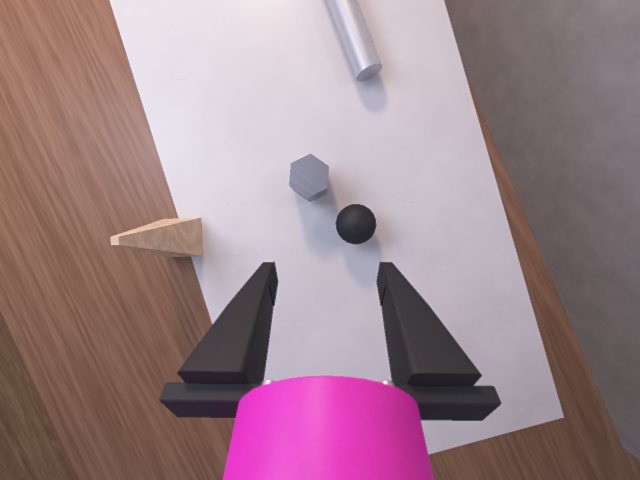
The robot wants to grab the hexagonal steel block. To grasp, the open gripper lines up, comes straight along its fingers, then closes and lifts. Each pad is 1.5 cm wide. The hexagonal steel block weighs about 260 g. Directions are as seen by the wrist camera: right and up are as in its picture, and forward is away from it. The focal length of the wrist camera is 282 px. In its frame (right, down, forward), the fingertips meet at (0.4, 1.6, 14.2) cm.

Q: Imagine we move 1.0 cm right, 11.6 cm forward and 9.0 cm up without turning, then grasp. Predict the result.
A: A finger hits the hexagonal steel block on the way in.

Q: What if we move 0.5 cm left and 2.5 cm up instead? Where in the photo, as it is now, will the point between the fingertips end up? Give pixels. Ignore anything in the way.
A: (317, 221)

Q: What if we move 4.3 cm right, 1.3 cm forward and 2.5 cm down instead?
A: (404, 315)
